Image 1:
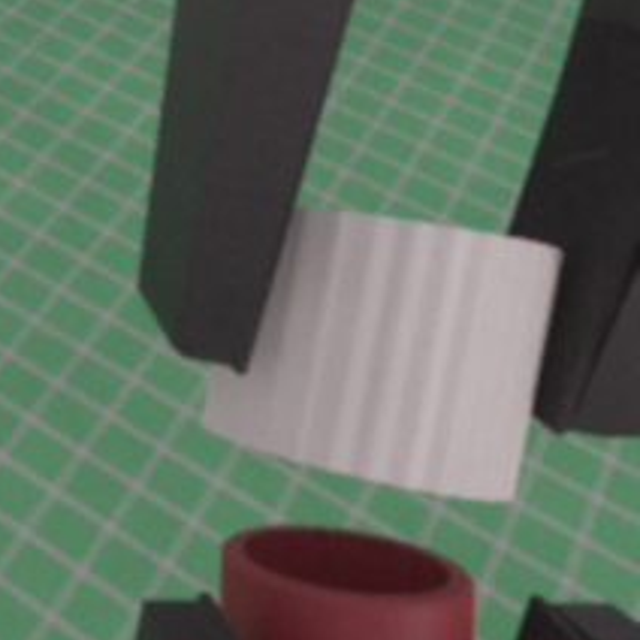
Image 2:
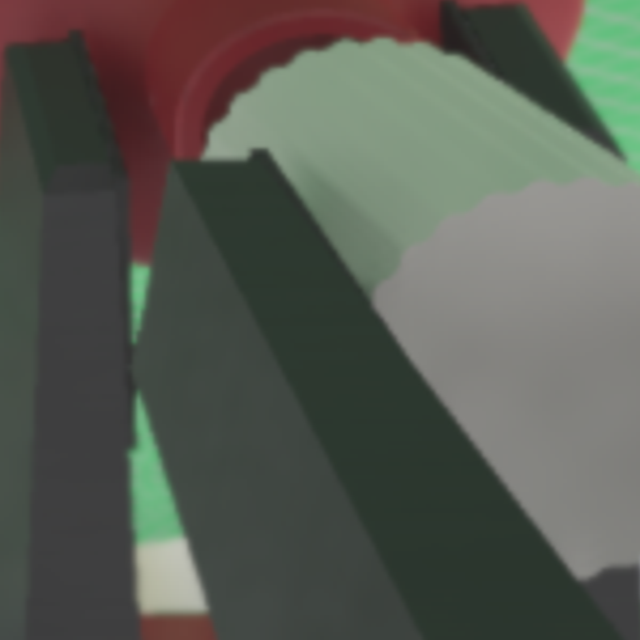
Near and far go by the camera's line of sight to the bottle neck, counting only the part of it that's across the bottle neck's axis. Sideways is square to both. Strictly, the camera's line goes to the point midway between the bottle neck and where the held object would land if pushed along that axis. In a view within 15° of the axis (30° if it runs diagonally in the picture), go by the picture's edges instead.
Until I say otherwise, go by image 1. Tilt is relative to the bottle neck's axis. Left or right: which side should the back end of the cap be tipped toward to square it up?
Left
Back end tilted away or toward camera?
away
